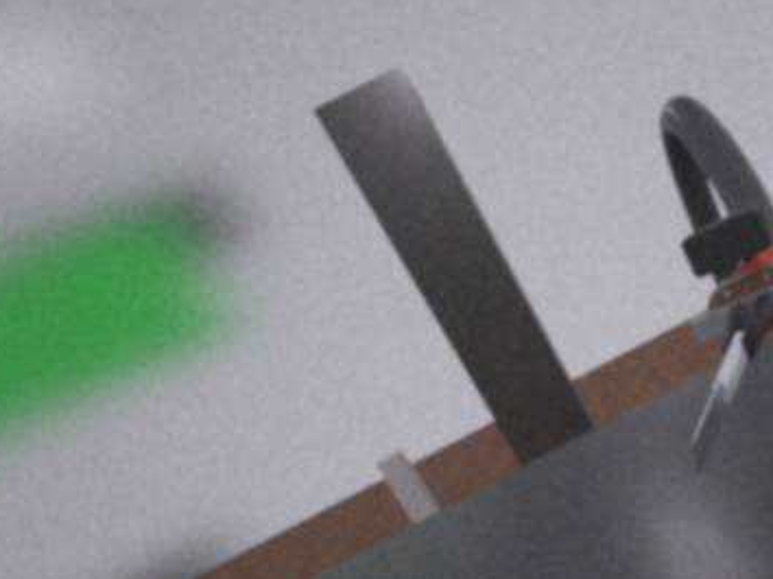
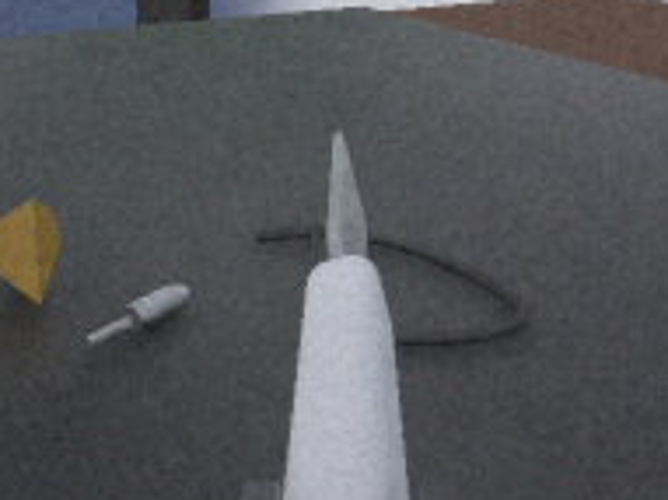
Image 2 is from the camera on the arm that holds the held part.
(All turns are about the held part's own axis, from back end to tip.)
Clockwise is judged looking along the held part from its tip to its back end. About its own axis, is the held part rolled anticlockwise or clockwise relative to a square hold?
clockwise
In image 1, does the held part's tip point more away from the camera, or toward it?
toward
